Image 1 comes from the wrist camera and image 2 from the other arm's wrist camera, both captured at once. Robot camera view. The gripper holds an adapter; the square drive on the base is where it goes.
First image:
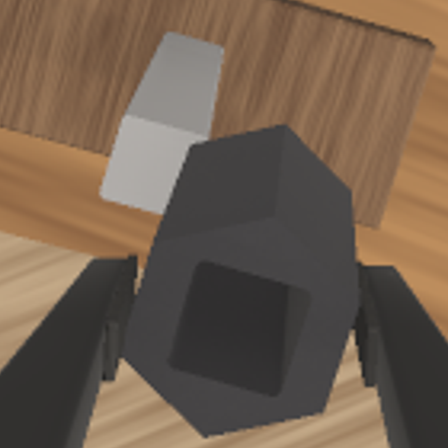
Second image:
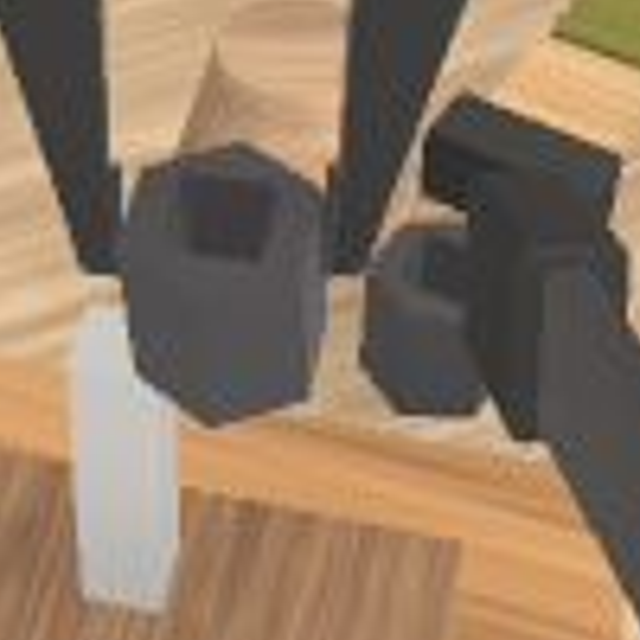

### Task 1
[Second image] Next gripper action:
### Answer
Swing the adapter's back end 4 degrees right and 3 degrees away from the camera, pivoting on its leading end. Move the adapter 15.0 mm left and 4.5 mm away from the camera. Then slide it straight on.
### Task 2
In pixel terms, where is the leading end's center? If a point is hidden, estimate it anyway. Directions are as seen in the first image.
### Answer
(257, 211)
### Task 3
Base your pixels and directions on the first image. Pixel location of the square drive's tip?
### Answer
(154, 167)
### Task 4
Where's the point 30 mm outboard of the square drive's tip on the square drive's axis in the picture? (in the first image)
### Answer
(118, 277)
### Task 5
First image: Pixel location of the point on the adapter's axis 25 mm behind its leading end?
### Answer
(240, 322)
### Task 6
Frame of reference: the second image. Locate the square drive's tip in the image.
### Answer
(121, 343)
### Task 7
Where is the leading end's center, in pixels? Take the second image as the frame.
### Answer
(232, 349)
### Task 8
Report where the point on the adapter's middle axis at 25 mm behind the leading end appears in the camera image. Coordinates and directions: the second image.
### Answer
(219, 223)
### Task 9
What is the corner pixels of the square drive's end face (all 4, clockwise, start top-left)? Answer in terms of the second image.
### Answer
(89, 301), (177, 318), (154, 386), (63, 369)
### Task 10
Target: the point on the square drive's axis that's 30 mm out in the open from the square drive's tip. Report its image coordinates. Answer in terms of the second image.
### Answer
(114, 184)
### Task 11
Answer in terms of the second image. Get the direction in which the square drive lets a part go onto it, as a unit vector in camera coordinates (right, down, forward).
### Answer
[0.02, 0.75, 0.66]
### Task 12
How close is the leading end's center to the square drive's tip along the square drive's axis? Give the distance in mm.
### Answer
3.7 mm
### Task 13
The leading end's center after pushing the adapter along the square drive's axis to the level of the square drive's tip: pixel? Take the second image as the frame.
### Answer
(231, 367)
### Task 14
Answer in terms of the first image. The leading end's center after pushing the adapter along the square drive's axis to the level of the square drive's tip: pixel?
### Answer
(257, 199)
